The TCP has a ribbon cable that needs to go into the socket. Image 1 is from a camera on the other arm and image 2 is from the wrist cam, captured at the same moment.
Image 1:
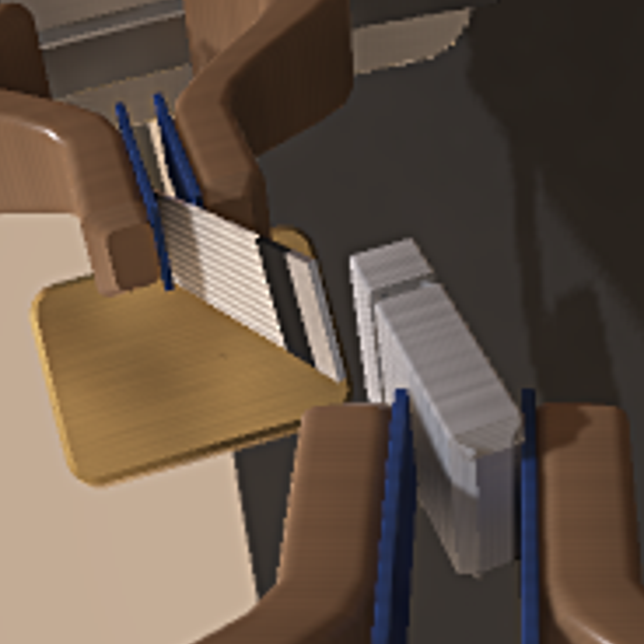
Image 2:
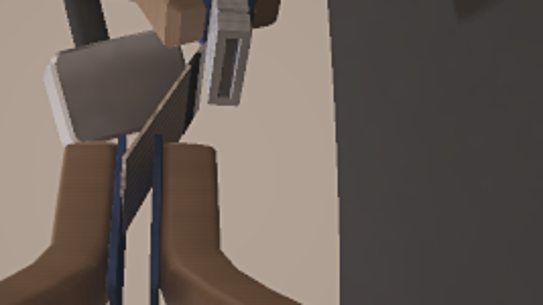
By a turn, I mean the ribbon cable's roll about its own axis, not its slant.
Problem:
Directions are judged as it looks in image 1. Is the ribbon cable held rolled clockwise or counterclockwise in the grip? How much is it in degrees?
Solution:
4 degrees counterclockwise
